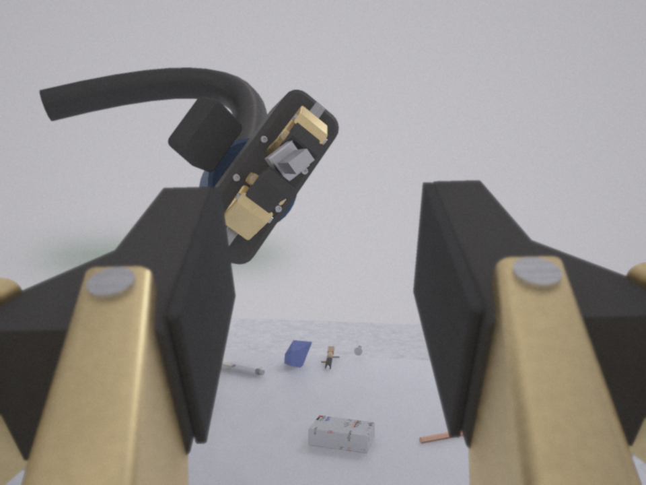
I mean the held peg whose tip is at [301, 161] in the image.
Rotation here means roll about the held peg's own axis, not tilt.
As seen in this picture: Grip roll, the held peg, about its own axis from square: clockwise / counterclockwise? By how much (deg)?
16° clockwise
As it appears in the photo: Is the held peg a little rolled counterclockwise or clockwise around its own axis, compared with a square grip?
clockwise
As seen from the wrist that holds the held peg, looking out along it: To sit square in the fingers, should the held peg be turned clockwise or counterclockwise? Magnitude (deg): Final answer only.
16° clockwise
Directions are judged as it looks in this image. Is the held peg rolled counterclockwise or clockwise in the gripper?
clockwise
